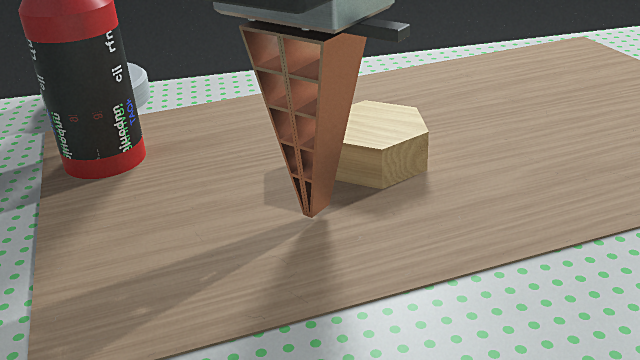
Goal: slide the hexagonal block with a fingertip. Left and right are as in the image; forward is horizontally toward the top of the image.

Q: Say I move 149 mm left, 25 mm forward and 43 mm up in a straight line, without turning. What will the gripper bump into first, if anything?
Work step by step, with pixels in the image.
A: Path of the gripper's tip: (316, 209) to (67, 137)
Height above the table: 7 mm to 50 mm
Nothing is in the way.
Answer: Nothing
